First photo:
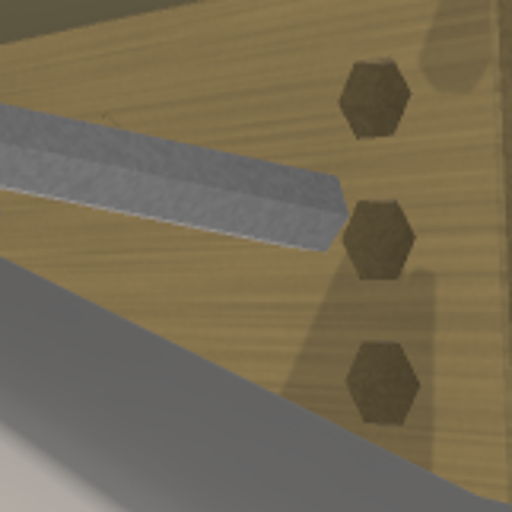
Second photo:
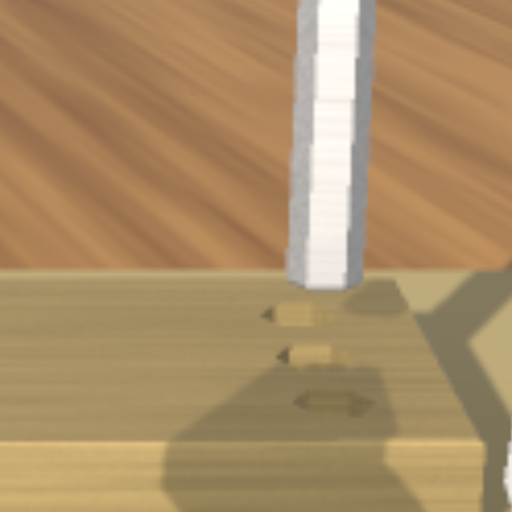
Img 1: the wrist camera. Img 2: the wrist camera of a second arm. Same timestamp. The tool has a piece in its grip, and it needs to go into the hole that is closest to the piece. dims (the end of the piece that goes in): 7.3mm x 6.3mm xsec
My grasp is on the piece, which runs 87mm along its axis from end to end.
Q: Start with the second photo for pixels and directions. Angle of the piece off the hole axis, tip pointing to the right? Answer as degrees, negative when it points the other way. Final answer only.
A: 0
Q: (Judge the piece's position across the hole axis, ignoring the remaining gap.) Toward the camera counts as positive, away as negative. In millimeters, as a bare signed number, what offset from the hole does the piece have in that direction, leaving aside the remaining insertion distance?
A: -2
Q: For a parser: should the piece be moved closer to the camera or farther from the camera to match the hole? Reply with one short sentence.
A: It should be moved closer to the camera.
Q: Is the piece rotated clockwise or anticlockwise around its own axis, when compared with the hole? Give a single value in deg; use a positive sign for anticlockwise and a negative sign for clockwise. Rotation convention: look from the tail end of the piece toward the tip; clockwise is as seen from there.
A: -7
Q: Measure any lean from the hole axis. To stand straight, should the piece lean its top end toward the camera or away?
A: toward
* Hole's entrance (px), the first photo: [377, 239]
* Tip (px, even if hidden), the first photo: [318, 213]
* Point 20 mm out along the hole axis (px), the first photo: [177, 224]
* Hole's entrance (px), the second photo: [315, 356]
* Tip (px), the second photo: [324, 284]
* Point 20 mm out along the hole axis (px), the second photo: [324, 156]
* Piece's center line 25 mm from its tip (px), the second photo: [336, 25]
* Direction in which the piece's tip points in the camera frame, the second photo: [-0.03, 0.98, 0.19]
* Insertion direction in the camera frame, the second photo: [-0.02, 0.96, 0.29]
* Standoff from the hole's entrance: 7 mm
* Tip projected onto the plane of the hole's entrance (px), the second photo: [321, 350]
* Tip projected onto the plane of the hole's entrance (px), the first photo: [385, 218]
